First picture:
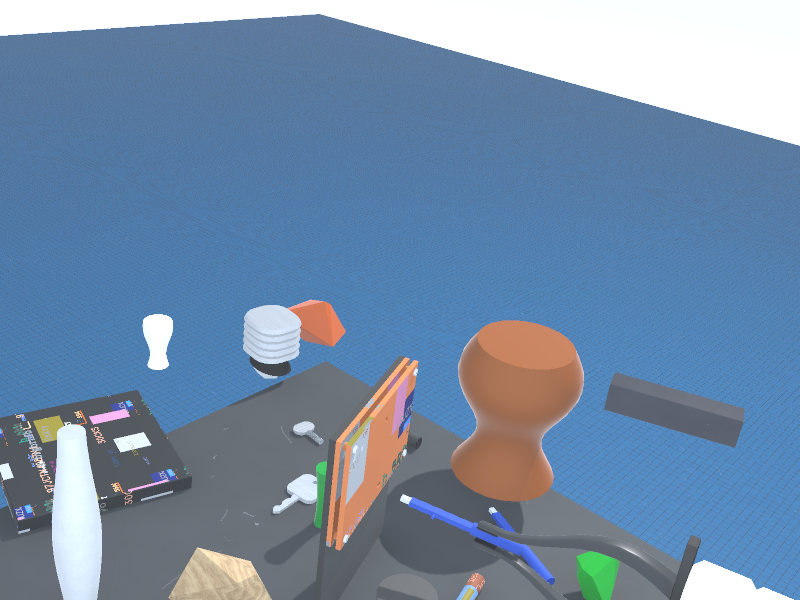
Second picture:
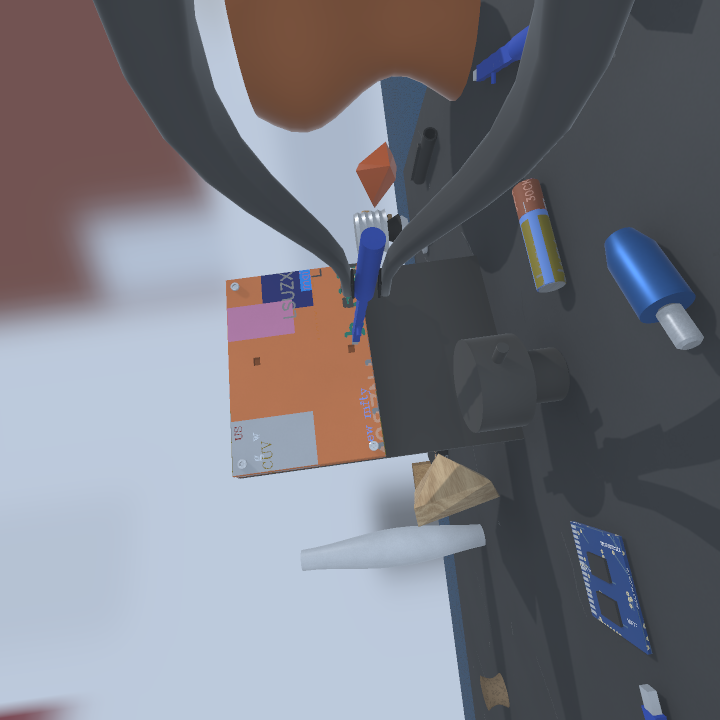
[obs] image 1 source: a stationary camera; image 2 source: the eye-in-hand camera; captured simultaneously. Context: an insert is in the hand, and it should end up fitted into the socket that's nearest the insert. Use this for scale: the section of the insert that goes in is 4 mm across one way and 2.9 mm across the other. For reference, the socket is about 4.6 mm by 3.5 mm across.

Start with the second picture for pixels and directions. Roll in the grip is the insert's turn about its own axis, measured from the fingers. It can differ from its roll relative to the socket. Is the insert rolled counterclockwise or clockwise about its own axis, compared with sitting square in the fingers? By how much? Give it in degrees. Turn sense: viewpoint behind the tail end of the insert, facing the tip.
Hard to tell from this view: somewhere between 24° clockwise and 10° counterclockwise. A closer look or another angle would help.
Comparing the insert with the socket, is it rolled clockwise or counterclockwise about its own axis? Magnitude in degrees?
Can't tell exactly from this view: probably between 15° clockwise and 19° counterclockwise. A closer look or another angle would help.
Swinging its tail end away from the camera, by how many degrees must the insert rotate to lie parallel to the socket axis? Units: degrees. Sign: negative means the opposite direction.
0
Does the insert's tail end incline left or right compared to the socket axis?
Right
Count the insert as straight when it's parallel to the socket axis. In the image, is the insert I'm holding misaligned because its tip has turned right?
No
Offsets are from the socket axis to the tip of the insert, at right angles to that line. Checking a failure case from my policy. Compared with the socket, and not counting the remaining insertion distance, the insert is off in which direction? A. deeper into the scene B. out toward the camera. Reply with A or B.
B
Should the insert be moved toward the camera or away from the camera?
away from the camera
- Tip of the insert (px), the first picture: x=401, y=497
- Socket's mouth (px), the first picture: x=378, y=484
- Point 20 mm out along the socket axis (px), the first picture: x=407, y=493
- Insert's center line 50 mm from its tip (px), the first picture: x=473, y=528
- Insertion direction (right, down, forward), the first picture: [-0.93, -0.25, 0.28]
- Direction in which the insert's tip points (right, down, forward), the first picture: [-0.91, -0.35, 0.23]
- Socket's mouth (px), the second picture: x=351, y=348
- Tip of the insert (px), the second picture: x=354, y=340
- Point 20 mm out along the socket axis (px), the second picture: x=349, y=334
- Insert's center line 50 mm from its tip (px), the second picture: x=363, y=291
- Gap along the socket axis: 0.017 m
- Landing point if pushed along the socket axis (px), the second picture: x=356, y=352
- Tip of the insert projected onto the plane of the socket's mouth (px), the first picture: x=376, y=489
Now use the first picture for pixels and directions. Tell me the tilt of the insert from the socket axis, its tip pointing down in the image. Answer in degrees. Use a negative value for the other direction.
-5
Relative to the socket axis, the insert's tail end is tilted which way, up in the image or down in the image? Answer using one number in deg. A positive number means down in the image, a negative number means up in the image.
5
